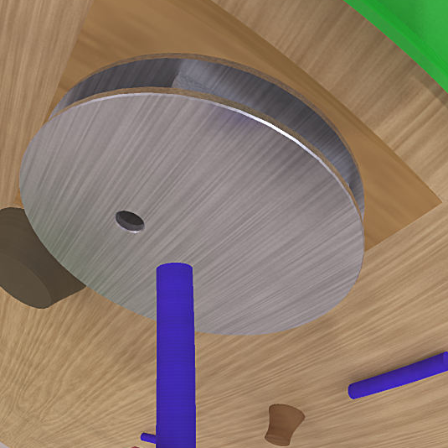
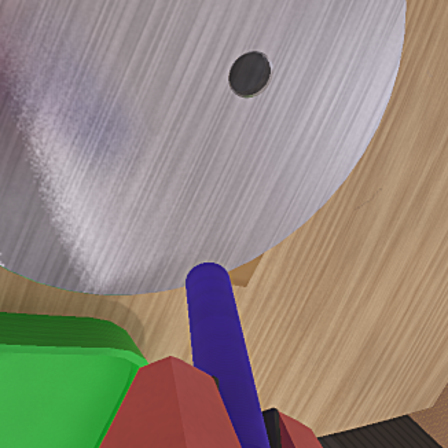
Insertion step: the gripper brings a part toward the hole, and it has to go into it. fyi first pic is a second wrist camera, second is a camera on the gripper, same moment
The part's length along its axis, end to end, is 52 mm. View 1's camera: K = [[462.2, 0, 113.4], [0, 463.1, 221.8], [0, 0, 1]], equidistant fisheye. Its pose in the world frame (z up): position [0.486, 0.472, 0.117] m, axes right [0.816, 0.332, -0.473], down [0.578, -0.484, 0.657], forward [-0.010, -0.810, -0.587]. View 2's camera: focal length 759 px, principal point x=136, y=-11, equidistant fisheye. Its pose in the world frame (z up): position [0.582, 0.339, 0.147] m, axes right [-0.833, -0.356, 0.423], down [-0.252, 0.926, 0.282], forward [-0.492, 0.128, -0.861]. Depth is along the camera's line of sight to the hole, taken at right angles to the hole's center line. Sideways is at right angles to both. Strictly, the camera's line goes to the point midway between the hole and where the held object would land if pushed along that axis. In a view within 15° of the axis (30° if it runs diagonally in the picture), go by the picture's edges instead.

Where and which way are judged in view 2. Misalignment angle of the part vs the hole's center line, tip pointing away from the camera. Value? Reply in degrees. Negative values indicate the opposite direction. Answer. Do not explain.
+21.2
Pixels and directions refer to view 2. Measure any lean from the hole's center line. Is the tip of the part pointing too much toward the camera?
No
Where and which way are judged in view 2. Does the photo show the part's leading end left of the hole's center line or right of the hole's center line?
left
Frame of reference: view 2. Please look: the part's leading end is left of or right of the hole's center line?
left
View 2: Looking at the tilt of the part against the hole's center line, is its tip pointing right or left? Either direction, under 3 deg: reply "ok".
right
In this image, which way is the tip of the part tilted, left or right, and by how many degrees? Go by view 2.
Right, 5.9 degrees
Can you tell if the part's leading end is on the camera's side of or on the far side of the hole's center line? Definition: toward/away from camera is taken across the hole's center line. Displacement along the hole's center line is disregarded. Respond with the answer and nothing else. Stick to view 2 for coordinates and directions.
far side
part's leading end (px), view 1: x=174, y=269
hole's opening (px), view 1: x=129, y=222
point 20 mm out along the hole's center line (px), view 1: x=104, y=277
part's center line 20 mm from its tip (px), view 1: x=175, y=366
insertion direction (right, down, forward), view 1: [0.34, -0.74, 0.58]
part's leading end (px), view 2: x=207, y=282
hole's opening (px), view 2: x=251, y=74
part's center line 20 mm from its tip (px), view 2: x=216, y=337
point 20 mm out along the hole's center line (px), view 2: x=300, y=113
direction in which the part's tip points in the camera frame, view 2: [0.02, -0.03, 1.00]
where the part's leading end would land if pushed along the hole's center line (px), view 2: x=156, y=204
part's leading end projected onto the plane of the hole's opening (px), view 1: x=204, y=177
